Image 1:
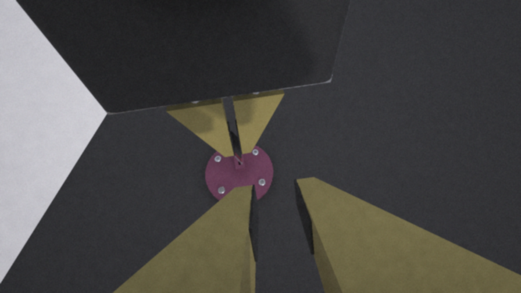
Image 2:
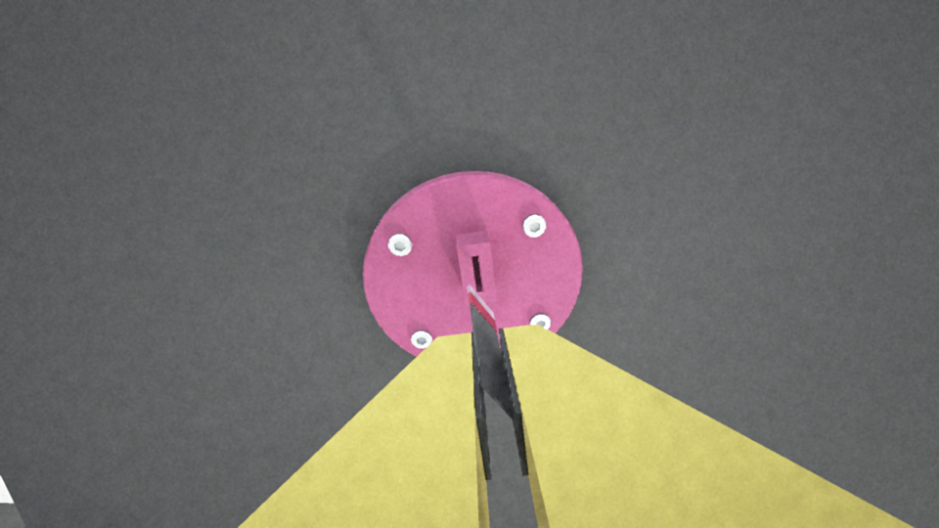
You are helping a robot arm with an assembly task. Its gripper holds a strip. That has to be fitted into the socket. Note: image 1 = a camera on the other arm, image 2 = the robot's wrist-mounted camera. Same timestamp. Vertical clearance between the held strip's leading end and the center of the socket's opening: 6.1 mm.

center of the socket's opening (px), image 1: (238, 159)
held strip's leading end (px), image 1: (238, 160)
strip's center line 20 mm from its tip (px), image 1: (236, 148)
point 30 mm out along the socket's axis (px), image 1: (235, 142)
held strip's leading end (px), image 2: (480, 299)
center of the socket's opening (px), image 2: (477, 275)
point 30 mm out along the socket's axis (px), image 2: (487, 344)
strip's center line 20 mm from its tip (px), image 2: (487, 342)
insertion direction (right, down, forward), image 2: [-0.05, -0.44, 0.90]
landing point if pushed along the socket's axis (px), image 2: (478, 288)
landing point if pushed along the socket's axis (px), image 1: (239, 163)

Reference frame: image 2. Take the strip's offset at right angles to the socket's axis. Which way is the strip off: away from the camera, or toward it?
away

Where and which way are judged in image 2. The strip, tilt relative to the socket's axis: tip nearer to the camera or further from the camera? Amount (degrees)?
4° further

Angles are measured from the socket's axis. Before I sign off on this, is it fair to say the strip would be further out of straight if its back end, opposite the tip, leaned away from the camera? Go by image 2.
No

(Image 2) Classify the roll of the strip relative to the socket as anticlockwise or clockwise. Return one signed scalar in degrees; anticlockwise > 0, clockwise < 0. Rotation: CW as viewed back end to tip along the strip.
29

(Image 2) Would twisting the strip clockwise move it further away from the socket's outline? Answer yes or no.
No

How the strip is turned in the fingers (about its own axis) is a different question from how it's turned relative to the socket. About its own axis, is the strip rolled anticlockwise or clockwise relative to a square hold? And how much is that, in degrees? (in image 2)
29° anticlockwise
